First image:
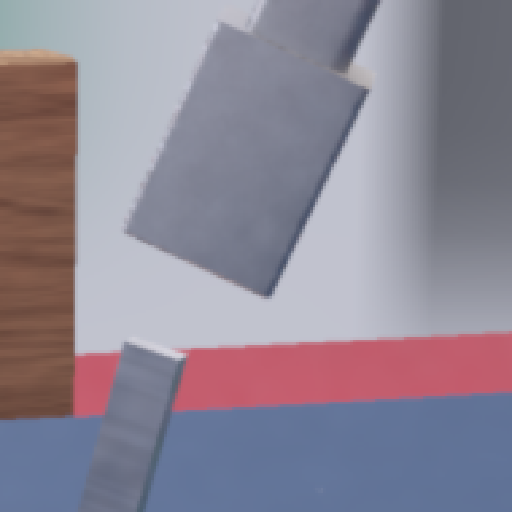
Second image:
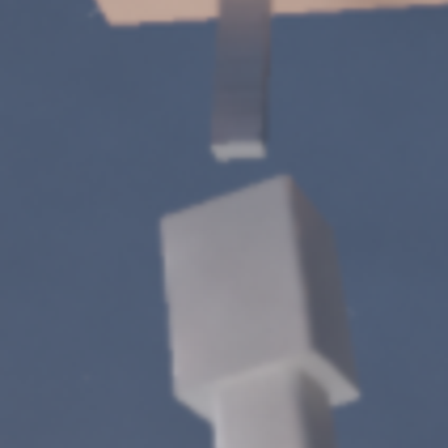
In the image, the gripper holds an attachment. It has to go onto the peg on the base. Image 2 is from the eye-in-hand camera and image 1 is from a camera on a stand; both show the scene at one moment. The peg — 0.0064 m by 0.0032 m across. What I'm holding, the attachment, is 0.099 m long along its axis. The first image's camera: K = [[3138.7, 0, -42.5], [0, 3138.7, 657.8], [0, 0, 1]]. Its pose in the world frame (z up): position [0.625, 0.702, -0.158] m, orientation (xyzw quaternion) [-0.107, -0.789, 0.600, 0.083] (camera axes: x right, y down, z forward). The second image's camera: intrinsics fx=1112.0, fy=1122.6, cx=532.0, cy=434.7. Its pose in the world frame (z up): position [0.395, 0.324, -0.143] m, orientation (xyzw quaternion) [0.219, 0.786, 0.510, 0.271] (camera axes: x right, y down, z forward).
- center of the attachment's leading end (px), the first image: (200, 254)
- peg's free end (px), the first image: (156, 348)
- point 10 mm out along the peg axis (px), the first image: (180, 260)
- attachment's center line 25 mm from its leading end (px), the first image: (301, 38)
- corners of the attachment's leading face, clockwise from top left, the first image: (134, 208), (278, 276), (269, 301), (119, 231)
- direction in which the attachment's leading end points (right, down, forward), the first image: [-0.39, 0.85, 0.34]
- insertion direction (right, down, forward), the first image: [-0.24, 0.91, 0.35]
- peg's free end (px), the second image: (238, 150)
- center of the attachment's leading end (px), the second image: (249, 225)
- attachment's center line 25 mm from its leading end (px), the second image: (272, 402)
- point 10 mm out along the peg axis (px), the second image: (235, 218)
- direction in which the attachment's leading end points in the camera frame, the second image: [-0.21, -0.90, 0.39]
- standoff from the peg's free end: 11 mm
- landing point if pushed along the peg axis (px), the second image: (252, 148)
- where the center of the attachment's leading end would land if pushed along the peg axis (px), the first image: (172, 353)

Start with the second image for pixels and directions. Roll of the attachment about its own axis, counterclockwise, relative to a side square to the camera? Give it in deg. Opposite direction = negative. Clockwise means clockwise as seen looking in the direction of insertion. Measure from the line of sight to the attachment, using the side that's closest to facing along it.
24

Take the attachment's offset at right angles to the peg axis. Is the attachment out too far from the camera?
No

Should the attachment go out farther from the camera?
Yes

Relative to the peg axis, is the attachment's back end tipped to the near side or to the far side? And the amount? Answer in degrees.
near side, 5 degrees

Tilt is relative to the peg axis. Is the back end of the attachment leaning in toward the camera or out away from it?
toward

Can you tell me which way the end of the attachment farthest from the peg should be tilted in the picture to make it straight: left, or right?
Left

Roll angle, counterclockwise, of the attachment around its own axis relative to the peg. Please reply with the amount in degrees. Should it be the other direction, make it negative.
13
